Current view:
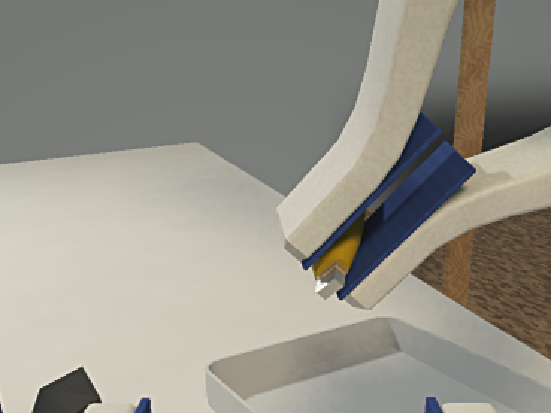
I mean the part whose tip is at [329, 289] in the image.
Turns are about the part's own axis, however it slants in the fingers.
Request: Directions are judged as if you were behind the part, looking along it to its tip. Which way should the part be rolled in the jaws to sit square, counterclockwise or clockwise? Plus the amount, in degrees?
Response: 0 degrees
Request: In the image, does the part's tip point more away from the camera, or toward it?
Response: toward
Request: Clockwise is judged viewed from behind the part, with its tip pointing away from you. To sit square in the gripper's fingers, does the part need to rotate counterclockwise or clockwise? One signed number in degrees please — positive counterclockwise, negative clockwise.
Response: 0
